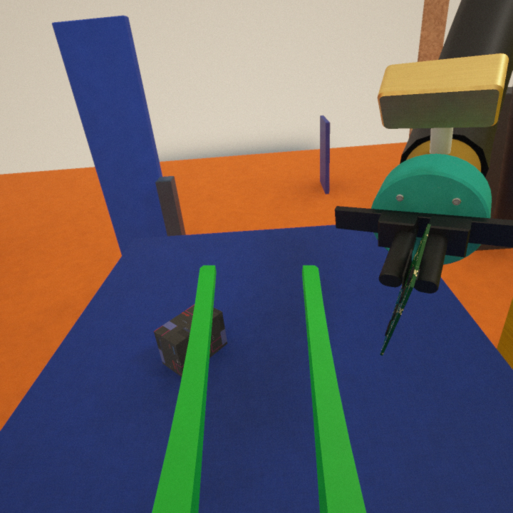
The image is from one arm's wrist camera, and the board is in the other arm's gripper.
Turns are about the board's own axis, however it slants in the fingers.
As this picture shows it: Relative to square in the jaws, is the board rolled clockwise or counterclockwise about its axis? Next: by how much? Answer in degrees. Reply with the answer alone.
clockwise, 13°
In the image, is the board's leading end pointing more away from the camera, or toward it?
toward
